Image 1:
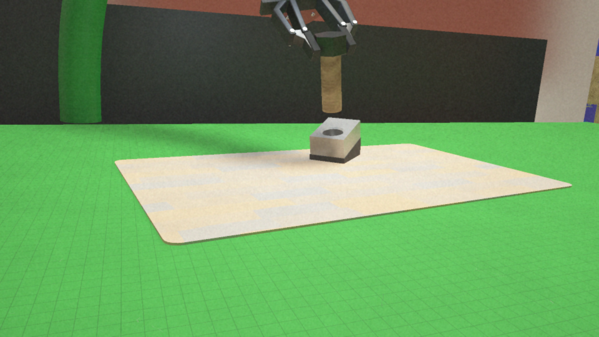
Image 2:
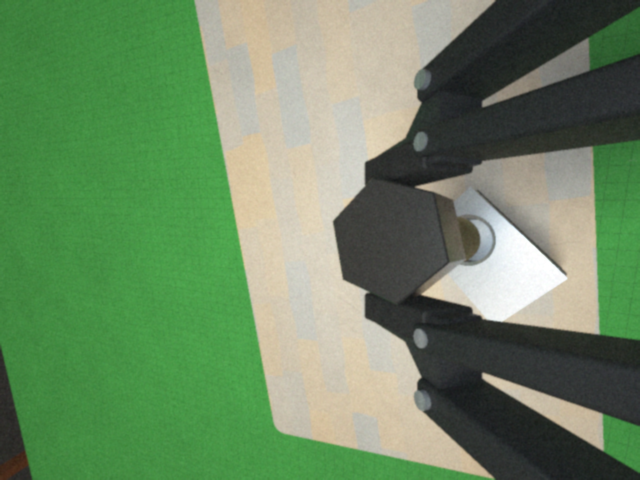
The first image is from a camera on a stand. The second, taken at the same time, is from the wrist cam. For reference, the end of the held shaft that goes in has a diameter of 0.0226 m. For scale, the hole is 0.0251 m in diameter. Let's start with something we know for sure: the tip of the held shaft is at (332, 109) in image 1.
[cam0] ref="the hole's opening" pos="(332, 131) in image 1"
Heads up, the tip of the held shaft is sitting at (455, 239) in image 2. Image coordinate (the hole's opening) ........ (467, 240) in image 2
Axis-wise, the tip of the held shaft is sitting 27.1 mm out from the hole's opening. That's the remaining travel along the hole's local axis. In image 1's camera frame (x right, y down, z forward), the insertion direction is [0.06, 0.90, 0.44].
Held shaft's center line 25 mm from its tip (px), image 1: (331, 88)
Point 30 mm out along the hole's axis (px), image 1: (332, 107)
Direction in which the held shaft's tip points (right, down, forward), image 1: [0.06, 0.90, 0.44]
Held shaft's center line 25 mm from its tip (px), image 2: (442, 239)
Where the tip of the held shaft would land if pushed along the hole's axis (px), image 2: (466, 239)
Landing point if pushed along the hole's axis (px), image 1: (332, 131)
